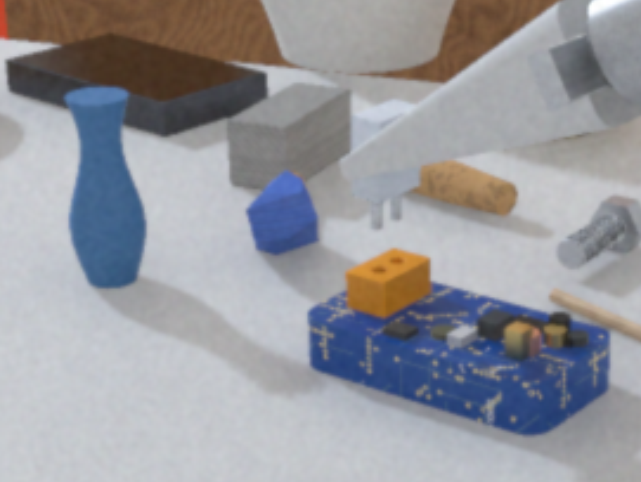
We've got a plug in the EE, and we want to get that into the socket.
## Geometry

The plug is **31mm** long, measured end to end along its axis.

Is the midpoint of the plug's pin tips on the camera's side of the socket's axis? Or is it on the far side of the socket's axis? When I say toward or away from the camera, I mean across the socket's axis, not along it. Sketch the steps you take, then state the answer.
Tip at (386, 223), socket at (388, 264)
Gap along the axis ≈ 14.8 mm
Pushed straight in, it lands at (387, 275)
Its miss has a component of 10.5 px towards the camera
Scale that way ≈ 1.43 px/mm
Offset = 10.5 / 1.43 = 7.3 mm
Answer: camera's side
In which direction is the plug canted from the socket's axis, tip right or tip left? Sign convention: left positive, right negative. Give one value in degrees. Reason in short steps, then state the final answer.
Tip at (386, 223)
30 mm back along its center line: (386, 115)
If it were straight, that would be at (383, 113)
The difference has a component of 3.2 px right
At about 3.93 px/mm, that's 3.2 / 3.93 = 0.8 mm
Its top leans asin(0.8 / 30) = 2° that way, so its tip points left
Answer: 2
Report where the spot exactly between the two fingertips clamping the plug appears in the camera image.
(374, 157)
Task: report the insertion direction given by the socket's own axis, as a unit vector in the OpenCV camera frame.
[-0.02, 0.93, 0.37]
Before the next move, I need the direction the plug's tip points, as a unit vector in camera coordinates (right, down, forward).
[-0.05, 0.92, 0.40]
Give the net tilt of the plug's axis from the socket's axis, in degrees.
2
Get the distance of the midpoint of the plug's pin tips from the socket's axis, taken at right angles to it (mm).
7.4
